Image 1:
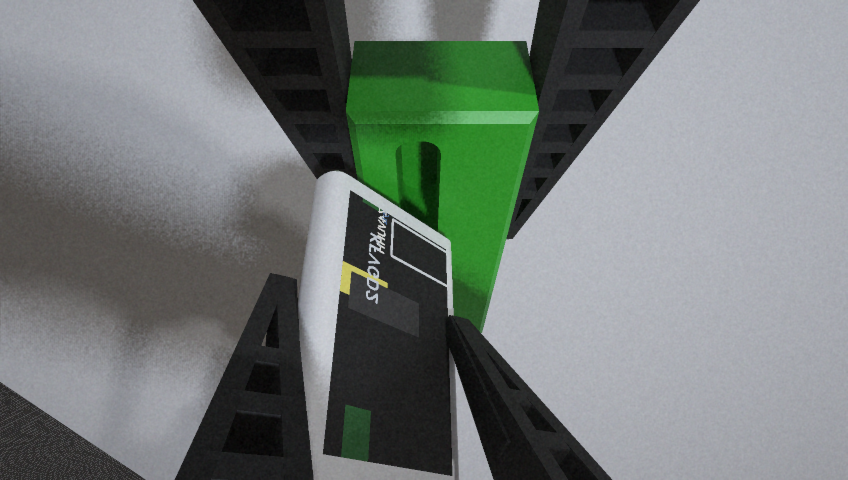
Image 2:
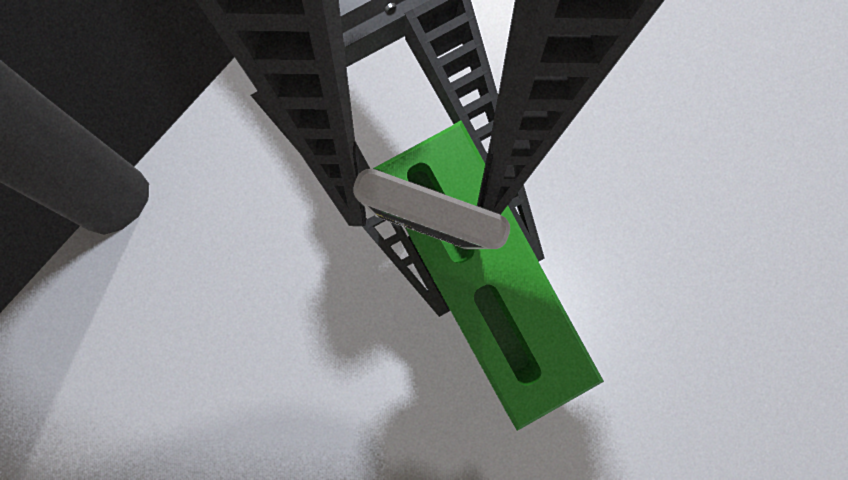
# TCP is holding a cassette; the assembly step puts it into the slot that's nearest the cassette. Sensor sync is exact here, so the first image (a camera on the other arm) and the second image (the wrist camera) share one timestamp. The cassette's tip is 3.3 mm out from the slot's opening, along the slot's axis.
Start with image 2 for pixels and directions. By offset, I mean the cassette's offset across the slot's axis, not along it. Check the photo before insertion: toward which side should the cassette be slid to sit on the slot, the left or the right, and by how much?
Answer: The right, 6 mm

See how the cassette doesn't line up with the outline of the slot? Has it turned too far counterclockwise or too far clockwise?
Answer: counterclockwise

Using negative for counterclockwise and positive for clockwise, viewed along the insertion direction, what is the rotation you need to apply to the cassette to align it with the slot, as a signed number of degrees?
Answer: +42°

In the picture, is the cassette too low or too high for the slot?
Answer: It's too low in the picture.

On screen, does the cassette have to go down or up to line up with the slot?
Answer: Up

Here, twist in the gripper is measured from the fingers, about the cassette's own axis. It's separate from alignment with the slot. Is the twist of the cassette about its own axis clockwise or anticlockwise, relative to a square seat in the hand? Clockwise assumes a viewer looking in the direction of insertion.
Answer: clockwise

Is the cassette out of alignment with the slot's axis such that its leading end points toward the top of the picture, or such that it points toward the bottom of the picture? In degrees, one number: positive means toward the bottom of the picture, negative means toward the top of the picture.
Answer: 0
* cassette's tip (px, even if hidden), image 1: [389, 212]
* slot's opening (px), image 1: [418, 201]
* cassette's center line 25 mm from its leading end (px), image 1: [385, 305]
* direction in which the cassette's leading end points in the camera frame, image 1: [0.00, -0.84, 0.54]
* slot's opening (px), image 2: [440, 212]
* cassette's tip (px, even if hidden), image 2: [424, 221]
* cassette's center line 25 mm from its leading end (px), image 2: [426, 217]
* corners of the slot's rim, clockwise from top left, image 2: [402, 171], [425, 158], [478, 254], [455, 267]
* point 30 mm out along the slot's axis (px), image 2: [446, 206]
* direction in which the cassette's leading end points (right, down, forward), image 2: [-0.03, 0.02, 1.00]
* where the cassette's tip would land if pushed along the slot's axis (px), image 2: [424, 222]
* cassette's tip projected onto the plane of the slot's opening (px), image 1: [389, 201]

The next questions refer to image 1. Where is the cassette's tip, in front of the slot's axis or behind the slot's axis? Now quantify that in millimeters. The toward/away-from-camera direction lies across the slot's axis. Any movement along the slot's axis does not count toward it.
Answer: 0 mm

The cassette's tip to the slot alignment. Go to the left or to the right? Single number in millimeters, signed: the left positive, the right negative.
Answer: -7

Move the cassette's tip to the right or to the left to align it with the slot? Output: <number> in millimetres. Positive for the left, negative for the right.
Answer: -7
